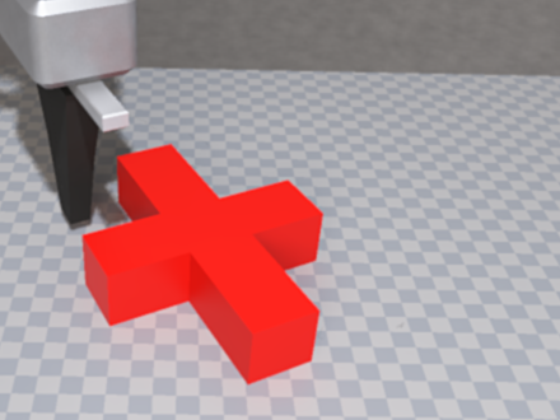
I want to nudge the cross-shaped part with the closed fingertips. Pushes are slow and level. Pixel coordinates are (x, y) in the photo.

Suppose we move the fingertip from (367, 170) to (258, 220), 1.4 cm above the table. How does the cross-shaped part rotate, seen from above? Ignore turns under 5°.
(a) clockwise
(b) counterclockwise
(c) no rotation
c
